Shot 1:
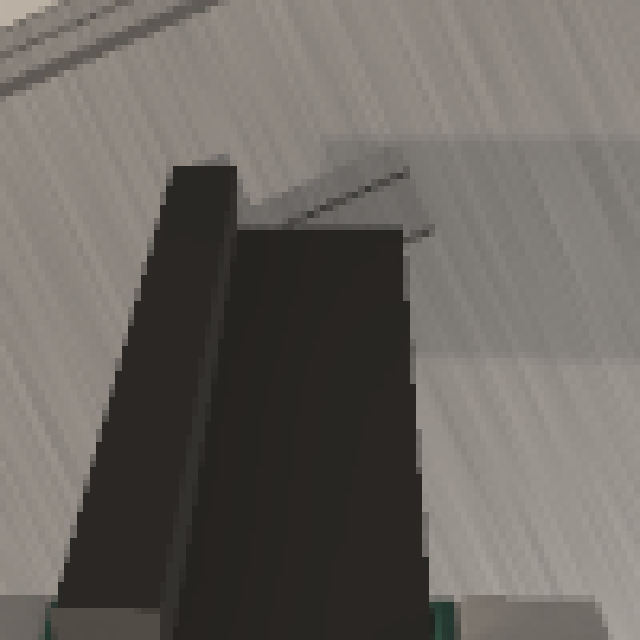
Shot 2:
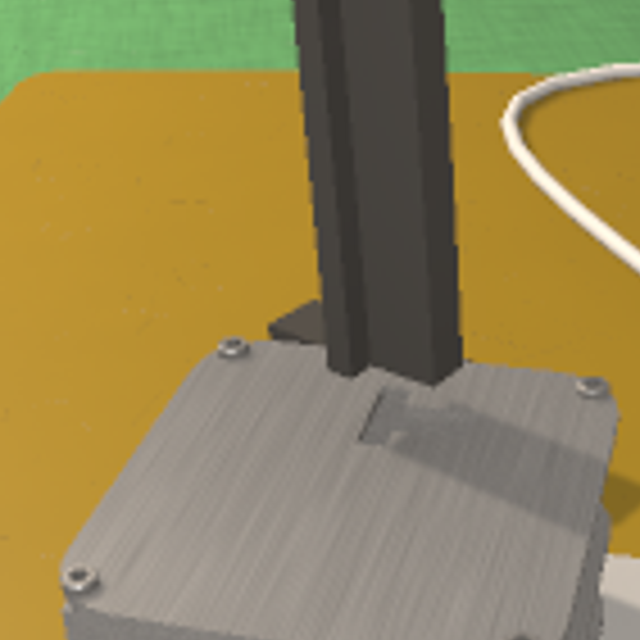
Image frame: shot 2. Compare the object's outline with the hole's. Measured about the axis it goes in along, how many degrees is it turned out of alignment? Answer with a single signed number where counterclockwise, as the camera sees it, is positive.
-24 degrees
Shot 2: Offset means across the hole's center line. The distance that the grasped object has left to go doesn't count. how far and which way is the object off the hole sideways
3 mm left
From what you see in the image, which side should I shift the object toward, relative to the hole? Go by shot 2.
The right
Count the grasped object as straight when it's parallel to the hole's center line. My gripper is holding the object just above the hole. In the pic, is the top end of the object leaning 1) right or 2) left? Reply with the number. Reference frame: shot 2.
2
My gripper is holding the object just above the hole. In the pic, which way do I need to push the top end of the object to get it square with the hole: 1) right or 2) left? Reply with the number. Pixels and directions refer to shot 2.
1
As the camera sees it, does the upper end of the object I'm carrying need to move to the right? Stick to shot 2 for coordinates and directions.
Yes
